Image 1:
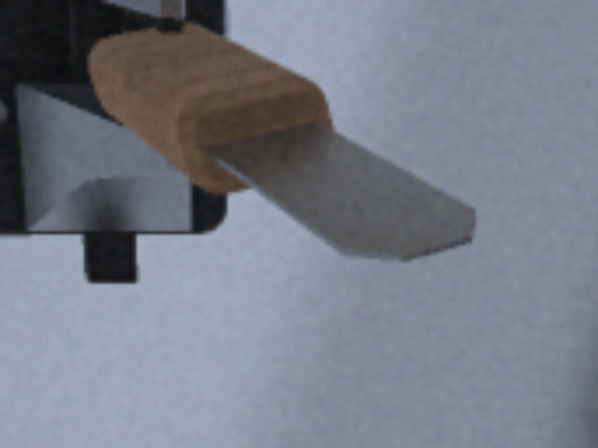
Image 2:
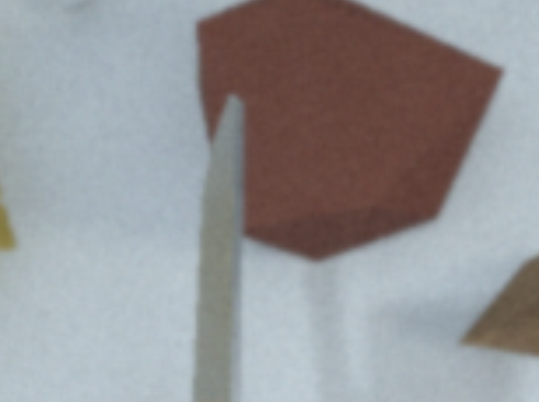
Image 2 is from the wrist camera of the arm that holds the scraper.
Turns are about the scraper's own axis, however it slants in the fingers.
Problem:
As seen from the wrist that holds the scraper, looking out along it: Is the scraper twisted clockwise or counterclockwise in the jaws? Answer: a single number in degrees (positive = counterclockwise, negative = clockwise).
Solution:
-15

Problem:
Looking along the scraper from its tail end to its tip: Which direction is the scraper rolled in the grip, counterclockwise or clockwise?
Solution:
clockwise

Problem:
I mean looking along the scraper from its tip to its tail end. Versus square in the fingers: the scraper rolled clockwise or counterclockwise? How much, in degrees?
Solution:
counterclockwise, 15°
